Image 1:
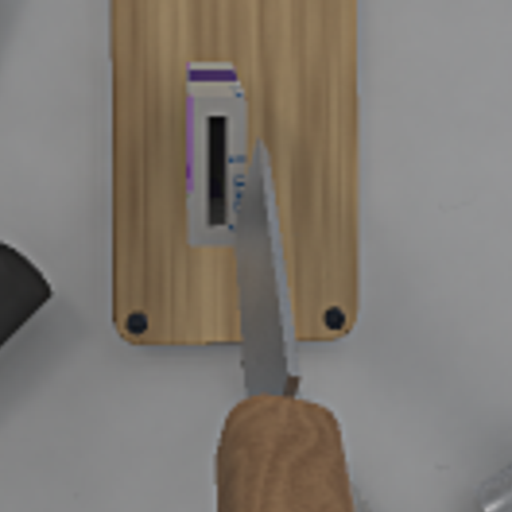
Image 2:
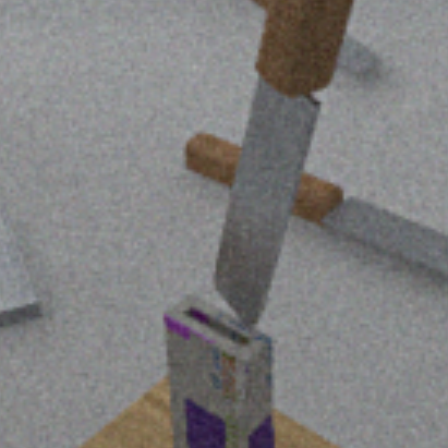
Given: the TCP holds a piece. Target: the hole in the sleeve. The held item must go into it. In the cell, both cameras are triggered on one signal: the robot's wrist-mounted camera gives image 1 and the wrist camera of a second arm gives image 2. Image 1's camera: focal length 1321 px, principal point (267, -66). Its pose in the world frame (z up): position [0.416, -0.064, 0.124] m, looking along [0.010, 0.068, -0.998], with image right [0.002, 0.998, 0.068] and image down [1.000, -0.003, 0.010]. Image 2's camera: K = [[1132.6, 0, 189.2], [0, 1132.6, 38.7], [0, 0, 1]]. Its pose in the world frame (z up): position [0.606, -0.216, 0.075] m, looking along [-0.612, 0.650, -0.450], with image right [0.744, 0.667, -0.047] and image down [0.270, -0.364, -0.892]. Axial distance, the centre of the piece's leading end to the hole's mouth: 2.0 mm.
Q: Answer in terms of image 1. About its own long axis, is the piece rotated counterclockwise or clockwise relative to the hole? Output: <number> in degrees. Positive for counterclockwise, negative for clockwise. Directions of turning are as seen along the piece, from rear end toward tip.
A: -13
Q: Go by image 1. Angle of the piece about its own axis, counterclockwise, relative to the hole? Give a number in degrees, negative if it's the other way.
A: -13
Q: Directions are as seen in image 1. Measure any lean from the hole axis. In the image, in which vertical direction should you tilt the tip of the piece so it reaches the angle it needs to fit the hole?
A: Down
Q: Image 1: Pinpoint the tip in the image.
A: (249, 176)
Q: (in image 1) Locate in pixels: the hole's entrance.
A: (217, 171)
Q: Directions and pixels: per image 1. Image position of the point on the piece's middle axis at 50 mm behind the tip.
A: (265, 332)
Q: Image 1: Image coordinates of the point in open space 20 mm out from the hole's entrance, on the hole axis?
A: (221, 194)
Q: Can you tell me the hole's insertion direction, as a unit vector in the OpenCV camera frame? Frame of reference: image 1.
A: [-0.07, -0.01, 1.00]
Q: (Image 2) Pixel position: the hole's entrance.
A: (217, 326)
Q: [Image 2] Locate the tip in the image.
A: (233, 309)
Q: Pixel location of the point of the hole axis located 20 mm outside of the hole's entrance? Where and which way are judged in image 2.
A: (214, 260)
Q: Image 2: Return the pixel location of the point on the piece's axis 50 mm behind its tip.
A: (270, 161)
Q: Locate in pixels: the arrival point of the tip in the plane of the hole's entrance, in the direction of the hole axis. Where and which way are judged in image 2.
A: (233, 315)
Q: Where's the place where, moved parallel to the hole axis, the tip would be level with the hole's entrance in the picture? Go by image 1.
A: (248, 174)
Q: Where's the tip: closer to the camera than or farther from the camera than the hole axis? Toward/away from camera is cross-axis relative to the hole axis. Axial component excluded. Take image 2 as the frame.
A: farther
